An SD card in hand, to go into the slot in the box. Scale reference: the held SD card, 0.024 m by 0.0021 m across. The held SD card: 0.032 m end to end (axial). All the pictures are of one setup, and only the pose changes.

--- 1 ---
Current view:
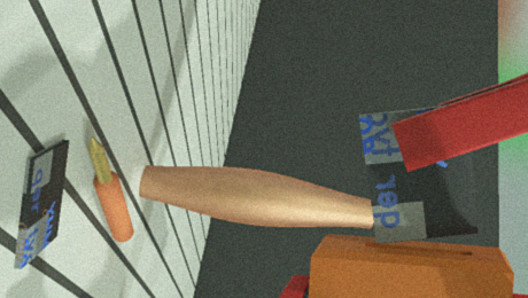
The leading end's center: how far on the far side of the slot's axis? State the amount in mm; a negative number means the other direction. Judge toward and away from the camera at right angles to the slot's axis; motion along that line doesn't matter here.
2.5
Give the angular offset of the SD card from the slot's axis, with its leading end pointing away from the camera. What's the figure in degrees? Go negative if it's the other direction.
16
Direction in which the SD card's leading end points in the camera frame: [0.11, 0.95, 0.30]

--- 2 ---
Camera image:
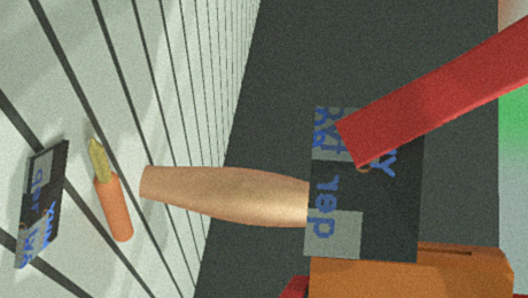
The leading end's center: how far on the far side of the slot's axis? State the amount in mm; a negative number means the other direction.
-12.2
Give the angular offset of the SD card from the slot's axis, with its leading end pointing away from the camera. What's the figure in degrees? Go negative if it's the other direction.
-10
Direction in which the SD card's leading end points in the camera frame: [-0.07, 0.99, -0.13]

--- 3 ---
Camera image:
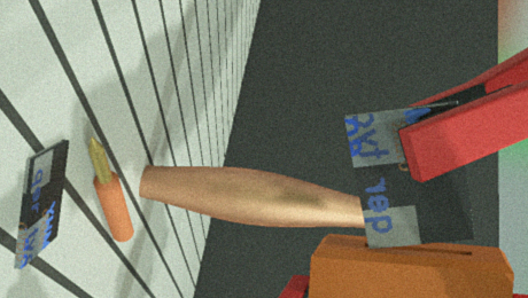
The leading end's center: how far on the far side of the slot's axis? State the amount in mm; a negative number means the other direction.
-3.7
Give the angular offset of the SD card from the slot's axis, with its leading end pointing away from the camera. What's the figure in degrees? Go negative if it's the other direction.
16
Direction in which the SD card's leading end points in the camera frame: [0.15, 0.94, 0.29]
